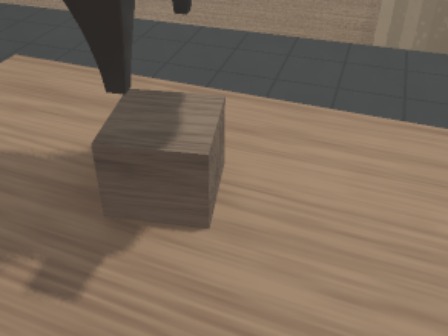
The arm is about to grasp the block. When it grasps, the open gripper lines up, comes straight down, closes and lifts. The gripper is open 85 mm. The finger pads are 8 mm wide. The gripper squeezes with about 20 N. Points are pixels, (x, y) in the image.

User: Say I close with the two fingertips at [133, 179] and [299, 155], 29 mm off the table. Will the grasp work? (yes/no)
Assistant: no
